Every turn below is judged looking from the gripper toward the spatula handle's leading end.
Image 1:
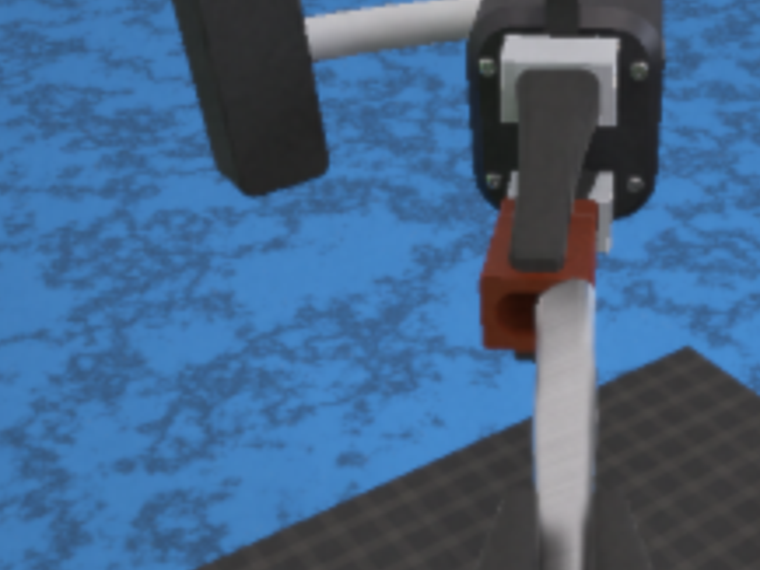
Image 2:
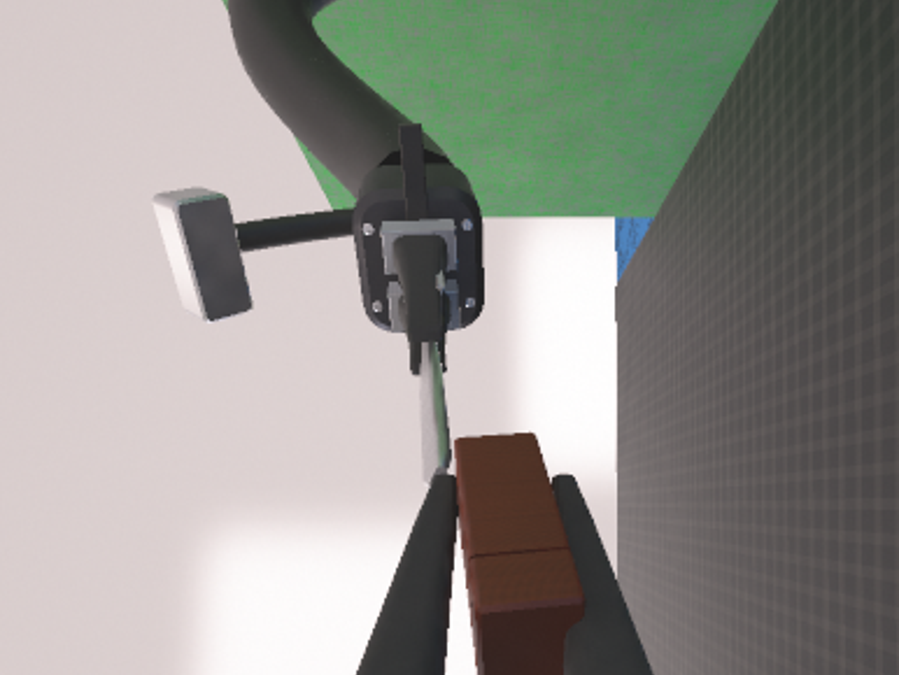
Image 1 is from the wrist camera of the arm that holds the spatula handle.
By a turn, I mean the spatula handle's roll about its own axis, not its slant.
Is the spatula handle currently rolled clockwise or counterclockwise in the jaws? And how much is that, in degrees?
Counterclockwise, 24.4 degrees

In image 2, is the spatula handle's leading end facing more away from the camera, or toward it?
Toward

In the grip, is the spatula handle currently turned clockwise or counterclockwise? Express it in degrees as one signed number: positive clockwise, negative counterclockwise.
-24.4
